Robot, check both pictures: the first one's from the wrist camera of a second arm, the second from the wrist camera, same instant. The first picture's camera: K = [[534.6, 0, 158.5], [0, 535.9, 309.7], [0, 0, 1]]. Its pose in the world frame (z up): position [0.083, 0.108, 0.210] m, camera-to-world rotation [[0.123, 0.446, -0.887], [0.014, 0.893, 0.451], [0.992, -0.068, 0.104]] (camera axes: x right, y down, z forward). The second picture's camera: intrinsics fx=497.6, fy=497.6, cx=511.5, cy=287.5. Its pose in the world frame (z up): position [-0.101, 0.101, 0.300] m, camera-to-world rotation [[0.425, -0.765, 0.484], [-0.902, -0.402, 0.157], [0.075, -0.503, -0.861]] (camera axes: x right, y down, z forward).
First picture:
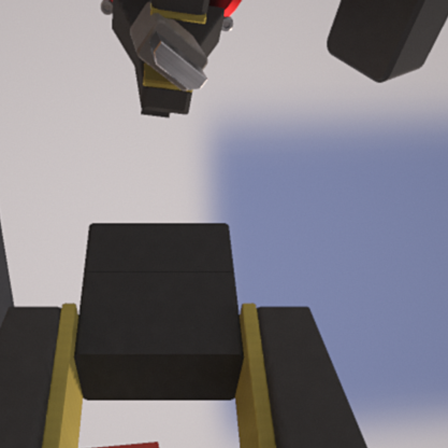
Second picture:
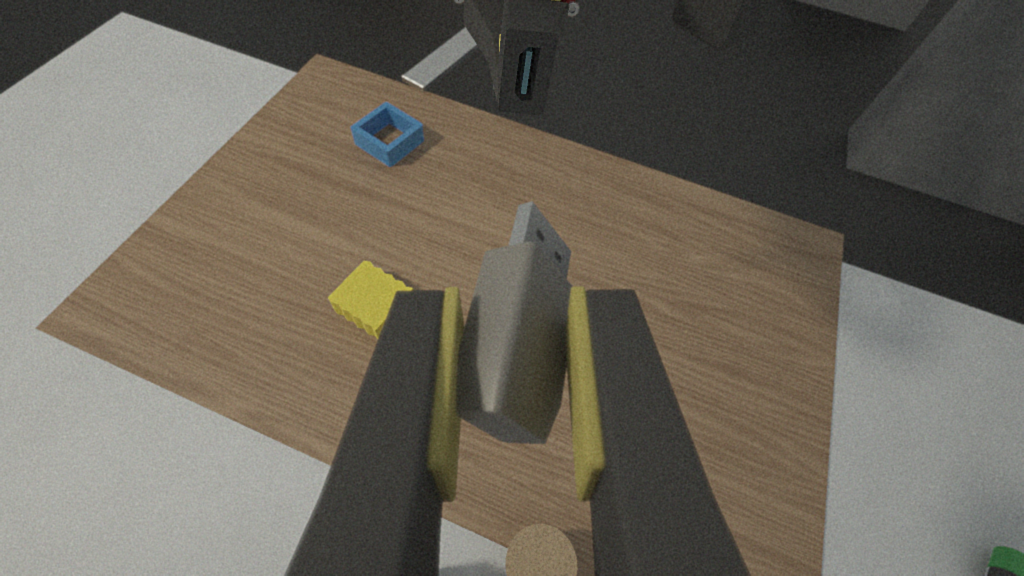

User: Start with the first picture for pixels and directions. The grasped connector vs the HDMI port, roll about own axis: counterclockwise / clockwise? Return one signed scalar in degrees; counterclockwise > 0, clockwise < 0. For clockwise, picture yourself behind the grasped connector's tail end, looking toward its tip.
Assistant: +38
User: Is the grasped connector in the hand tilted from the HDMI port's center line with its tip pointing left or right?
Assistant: right
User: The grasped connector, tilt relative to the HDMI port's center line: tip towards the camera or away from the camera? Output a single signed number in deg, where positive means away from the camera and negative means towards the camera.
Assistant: -11
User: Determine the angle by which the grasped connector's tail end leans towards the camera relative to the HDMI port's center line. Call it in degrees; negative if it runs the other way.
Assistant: -11
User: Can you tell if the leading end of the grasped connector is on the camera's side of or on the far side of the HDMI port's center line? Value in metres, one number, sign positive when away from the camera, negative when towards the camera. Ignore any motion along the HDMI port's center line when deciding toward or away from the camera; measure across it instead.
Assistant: -0.0001
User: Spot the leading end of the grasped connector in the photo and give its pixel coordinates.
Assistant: [179, 69]
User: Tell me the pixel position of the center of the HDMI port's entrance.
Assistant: [159, 251]
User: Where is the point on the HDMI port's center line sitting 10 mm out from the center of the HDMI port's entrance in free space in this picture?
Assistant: [159, 209]
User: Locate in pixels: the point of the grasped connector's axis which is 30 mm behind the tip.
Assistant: [161, 34]
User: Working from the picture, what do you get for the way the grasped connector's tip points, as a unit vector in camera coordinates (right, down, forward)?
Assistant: [0.13, 0.65, -0.75]
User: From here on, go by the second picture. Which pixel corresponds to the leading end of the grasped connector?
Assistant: [542, 229]
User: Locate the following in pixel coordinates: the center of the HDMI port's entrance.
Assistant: [526, 75]
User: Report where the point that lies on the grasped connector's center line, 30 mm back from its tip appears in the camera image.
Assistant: [507, 393]
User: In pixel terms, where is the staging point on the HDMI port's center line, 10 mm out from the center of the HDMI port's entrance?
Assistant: [527, 98]
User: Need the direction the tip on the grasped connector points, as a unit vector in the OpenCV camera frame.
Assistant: [0.19, -0.84, 0.50]
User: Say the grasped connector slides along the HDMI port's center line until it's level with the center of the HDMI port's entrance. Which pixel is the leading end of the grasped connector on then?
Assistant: [530, 57]
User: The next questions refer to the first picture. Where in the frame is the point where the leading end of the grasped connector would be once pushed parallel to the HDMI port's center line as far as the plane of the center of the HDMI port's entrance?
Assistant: [187, 250]
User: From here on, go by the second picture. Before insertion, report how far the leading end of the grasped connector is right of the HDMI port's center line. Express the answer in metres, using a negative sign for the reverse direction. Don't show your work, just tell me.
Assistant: +0.0011
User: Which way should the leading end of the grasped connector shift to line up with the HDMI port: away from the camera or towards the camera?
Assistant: away
